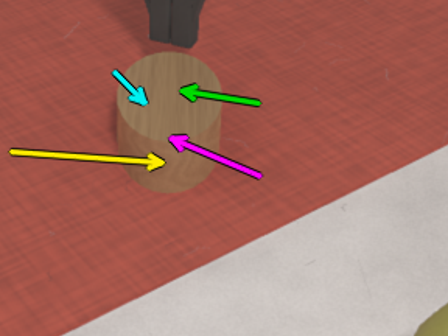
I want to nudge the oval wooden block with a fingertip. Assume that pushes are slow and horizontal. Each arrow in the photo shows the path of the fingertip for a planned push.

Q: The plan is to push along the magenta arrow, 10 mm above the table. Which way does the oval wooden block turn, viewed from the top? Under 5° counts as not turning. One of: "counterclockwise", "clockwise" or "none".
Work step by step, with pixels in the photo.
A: The push goes from [259, 175] to [172, 138].
In the photo, it goes mostly left.
The center of mass is at [169, 118].
The push's line passes below the center of mass.
Pushing left, below the center of mass, turns it clockwise.
Answer: clockwise
